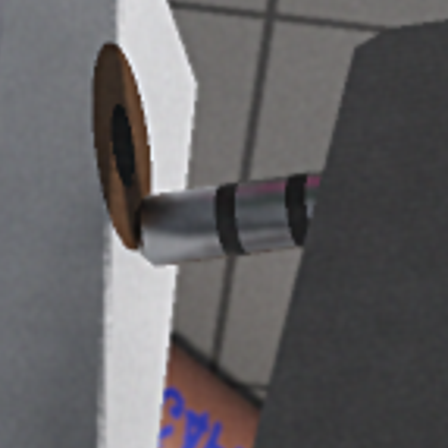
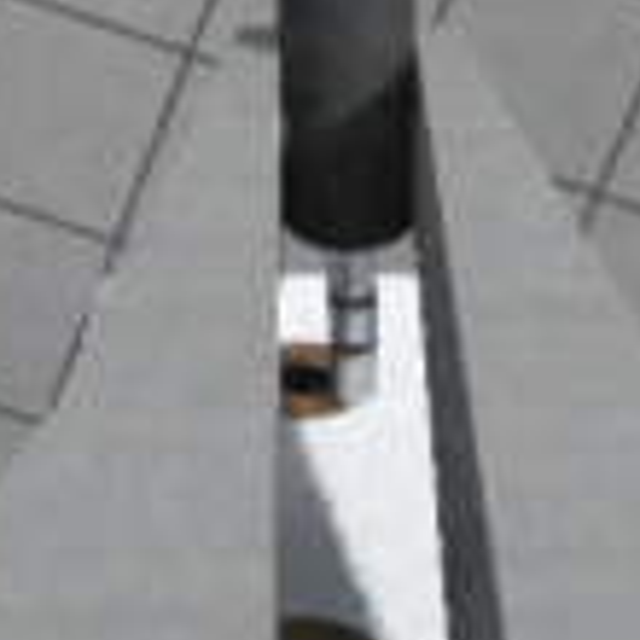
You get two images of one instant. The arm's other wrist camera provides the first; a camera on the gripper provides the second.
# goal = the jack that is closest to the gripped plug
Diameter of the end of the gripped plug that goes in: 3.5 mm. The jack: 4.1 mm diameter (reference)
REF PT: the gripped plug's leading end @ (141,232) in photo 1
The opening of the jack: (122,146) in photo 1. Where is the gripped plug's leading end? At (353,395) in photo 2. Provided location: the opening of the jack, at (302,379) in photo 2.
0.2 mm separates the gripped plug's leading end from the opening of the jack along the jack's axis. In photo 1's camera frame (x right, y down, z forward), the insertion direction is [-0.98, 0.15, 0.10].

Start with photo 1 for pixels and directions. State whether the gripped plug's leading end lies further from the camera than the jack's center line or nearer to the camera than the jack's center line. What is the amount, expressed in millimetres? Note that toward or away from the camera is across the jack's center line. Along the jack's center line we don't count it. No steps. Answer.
further, 0.9 mm

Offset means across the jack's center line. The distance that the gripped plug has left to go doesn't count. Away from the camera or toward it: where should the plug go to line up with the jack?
Toward it

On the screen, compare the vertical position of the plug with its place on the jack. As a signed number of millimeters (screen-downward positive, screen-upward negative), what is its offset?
+4.2 mm

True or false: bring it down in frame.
False

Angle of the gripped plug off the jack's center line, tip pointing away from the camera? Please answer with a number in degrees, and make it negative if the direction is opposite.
2
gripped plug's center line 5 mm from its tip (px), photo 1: (241,218)
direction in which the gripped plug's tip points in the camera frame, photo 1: [-0.98, 0.15, 0.13]
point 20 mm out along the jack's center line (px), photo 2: (302,120)
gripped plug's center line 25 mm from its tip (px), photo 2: (346,70)
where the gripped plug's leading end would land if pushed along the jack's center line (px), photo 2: (353,398)
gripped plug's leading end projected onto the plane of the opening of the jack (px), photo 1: (138,232)

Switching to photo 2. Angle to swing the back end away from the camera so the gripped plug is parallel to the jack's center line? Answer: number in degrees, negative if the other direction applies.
2

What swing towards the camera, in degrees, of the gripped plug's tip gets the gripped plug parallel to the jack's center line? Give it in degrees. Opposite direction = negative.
2

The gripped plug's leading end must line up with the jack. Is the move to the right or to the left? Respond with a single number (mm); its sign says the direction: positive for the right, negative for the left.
-3.7
